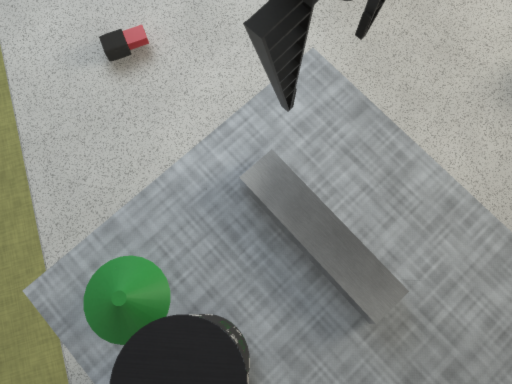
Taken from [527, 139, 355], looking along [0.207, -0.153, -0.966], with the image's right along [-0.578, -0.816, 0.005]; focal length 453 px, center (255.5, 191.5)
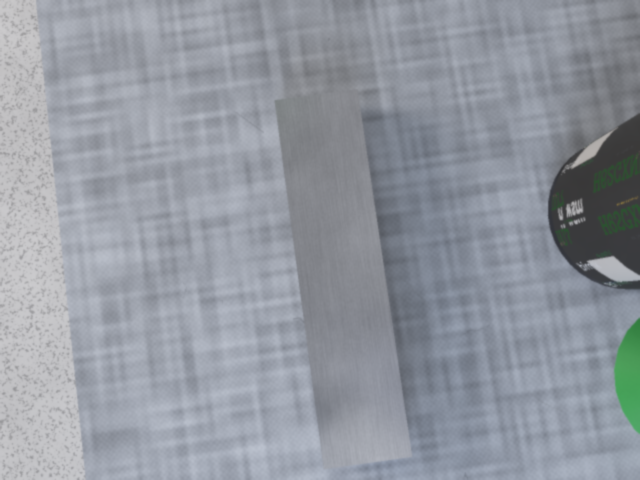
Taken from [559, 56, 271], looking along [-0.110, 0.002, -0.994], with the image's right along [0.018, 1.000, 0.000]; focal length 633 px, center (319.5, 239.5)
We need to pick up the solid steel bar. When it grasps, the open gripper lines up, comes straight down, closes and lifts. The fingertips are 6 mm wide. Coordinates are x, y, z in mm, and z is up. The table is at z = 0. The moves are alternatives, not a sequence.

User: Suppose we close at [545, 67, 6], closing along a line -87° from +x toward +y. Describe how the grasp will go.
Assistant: It's held firmly, and lifts cleanly.

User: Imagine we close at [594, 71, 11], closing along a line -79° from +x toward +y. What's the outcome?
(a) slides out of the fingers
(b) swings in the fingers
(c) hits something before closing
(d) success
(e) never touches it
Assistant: b

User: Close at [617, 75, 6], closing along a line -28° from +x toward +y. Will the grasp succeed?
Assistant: No.

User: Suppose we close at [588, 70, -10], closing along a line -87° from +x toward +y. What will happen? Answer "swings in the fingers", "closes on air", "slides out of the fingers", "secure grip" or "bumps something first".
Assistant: bumps something first

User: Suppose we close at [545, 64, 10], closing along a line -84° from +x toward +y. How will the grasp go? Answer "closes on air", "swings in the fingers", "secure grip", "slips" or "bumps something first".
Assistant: secure grip
